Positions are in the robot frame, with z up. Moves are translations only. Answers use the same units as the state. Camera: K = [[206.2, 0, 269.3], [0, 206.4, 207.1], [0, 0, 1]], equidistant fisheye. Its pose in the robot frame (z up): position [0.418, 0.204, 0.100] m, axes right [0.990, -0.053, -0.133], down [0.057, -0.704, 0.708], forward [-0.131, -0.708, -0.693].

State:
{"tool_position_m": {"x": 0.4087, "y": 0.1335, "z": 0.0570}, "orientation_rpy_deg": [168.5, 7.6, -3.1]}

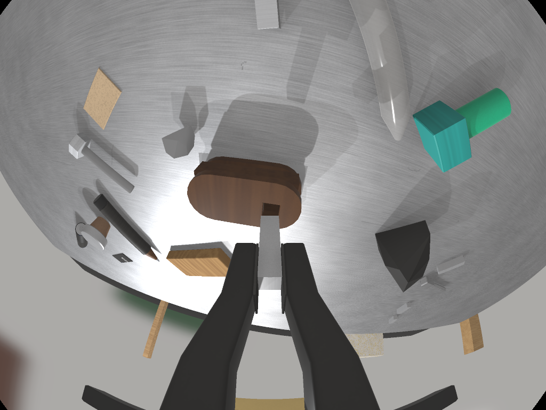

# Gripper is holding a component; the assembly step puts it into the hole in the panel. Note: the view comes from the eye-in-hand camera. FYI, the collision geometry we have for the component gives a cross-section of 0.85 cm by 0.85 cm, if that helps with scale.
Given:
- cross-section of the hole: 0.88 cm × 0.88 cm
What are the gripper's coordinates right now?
{"x": 0.4087, "y": 0.1335, "z": 0.0570}
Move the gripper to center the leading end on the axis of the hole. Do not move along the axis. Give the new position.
{"x": 0.4078, "y": 0.1317, "z": 0.0572}
